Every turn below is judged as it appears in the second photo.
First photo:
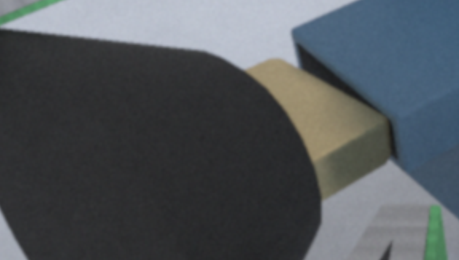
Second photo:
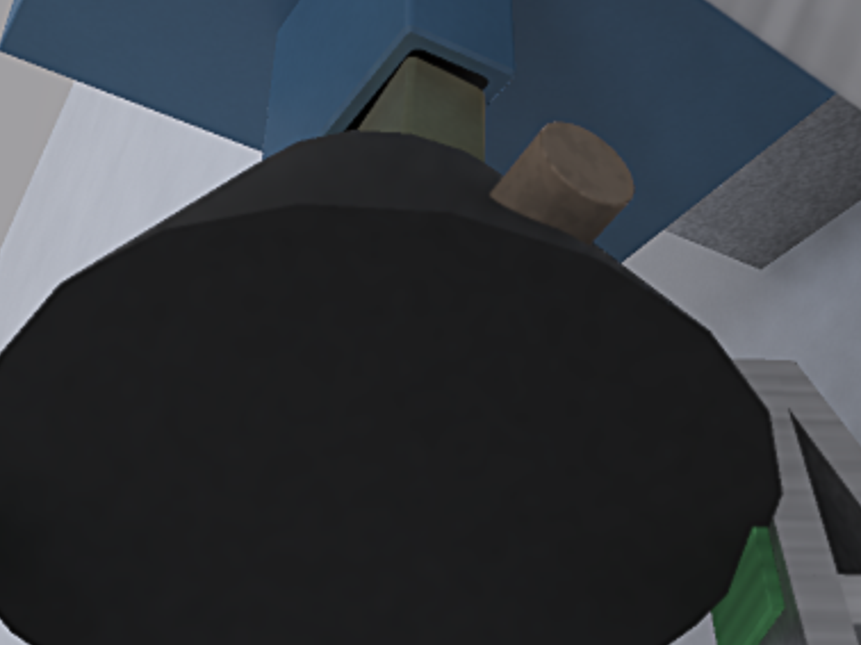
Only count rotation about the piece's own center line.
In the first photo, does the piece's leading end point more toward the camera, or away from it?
Away

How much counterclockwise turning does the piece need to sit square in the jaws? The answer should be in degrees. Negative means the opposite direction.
26

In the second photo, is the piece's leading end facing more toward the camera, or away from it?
Away

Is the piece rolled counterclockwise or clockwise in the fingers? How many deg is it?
Clockwise, 26°
